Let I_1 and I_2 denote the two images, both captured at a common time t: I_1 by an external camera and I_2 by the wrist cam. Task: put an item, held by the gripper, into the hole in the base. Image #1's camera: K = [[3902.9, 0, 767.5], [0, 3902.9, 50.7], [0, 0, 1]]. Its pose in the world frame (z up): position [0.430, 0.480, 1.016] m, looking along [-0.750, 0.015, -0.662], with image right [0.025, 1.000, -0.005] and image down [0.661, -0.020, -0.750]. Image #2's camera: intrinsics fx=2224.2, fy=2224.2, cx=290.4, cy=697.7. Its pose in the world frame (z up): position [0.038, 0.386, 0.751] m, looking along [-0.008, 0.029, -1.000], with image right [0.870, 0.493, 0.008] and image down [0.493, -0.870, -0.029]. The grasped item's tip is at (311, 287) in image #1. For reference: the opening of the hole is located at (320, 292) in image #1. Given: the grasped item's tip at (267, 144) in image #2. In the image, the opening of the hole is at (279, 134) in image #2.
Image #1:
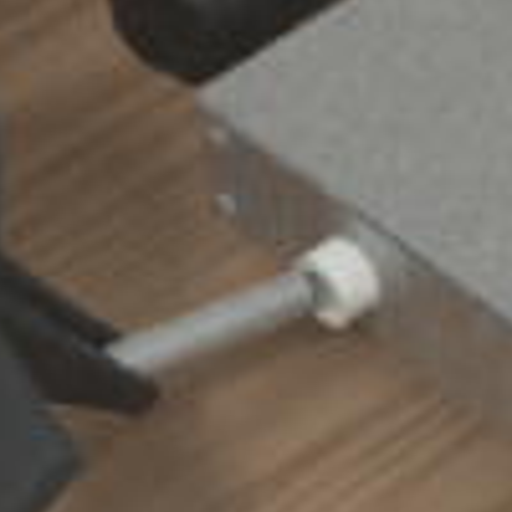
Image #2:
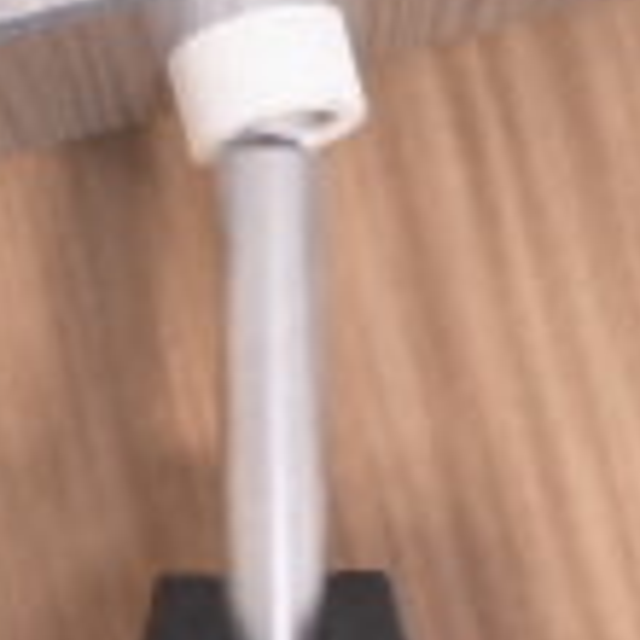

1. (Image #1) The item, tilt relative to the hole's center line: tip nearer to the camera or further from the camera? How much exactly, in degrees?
Nearer, 9°
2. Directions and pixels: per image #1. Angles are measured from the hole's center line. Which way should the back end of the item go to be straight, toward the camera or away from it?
Toward the camera, by 9°.
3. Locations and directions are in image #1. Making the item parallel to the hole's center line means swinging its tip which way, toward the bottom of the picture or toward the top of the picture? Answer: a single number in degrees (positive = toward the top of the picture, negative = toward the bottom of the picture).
+11
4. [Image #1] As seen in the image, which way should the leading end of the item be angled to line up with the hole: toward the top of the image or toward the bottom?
top
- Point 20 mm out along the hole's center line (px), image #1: (216, 363)
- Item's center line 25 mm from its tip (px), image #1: (158, 351)
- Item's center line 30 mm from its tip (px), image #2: (273, 603)
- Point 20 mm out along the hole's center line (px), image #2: (357, 427)
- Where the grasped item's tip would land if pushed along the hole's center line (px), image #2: (264, 134)
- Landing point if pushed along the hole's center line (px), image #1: (315, 285)
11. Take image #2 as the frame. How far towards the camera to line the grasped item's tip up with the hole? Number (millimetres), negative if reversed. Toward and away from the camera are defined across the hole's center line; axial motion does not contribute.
-1.0
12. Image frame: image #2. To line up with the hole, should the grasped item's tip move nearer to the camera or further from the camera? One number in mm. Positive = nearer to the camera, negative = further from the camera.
-1.0
